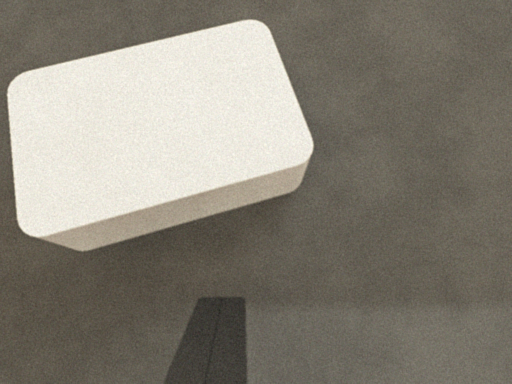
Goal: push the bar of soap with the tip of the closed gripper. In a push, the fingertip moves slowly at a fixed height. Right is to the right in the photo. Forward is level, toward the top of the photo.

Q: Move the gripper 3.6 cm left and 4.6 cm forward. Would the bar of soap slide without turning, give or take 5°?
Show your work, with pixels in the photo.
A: The push goes from (222, 304) to (123, 164).
In the photo, it goes mostly up.
The center of mass is at (166, 135).
The push's line passes left of the center of mass.
Pushing up, left of the center of mass, turns it clockwise.
Answer: No

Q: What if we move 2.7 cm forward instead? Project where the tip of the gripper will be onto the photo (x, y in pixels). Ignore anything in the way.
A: (225, 217)

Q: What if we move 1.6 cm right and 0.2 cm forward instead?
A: (275, 298)

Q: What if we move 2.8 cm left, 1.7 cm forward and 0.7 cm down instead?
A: (145, 251)
